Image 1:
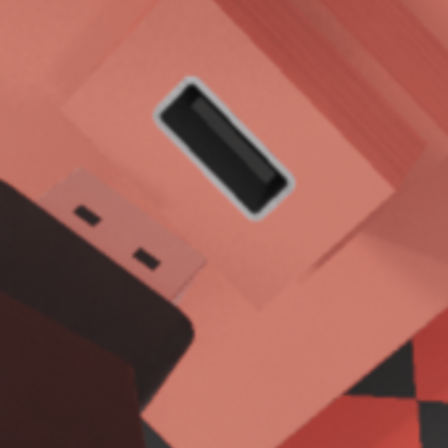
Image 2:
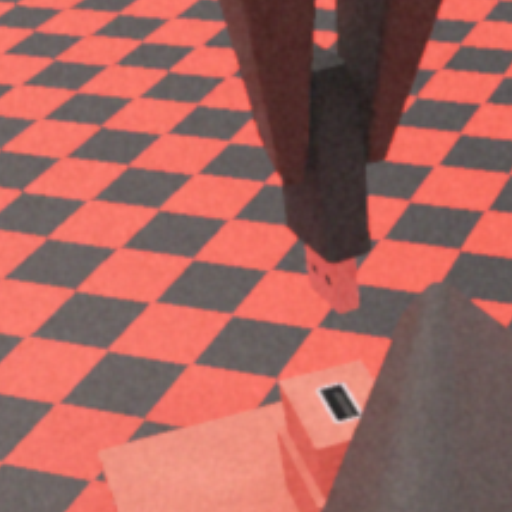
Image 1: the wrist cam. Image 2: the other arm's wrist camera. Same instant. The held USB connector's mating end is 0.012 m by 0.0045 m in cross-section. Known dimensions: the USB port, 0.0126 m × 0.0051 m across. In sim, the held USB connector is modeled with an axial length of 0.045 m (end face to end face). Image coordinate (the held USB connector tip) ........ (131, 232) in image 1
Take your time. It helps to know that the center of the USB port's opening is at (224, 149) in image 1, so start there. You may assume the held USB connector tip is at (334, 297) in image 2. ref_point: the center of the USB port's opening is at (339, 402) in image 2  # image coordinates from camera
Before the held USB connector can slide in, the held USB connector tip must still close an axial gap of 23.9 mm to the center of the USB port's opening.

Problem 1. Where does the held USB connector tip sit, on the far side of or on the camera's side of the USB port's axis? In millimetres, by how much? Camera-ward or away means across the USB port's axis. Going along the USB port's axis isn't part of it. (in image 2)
far side, 1 mm
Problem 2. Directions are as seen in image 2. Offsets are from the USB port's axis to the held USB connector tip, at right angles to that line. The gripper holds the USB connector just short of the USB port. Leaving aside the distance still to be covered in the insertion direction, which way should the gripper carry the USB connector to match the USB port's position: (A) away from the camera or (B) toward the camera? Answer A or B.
B
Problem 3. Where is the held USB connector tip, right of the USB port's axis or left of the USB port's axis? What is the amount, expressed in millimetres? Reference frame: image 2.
right, 2 mm
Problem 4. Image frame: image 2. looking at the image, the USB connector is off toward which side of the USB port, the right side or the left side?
the right side
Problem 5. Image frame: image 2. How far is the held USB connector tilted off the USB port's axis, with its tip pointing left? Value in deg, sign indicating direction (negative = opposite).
1
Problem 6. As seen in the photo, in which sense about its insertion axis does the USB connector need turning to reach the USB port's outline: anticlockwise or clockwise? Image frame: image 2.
clockwise
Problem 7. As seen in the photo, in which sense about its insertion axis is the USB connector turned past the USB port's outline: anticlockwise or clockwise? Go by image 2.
anticlockwise
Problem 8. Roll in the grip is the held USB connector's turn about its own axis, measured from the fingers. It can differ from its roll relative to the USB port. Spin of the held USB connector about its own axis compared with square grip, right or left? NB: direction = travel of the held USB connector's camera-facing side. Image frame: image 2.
right
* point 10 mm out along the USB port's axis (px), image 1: (184, 186)
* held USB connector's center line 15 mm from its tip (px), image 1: (48, 310)
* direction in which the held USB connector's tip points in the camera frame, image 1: [0.27, -0.38, 0.89]
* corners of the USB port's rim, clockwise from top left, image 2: (318, 389), (341, 383), (361, 415), (337, 422)
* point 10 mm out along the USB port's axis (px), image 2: (334, 361)
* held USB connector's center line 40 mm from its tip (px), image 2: (314, 88)
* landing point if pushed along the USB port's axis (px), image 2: (347, 399)
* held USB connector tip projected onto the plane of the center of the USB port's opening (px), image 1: (234, 135)
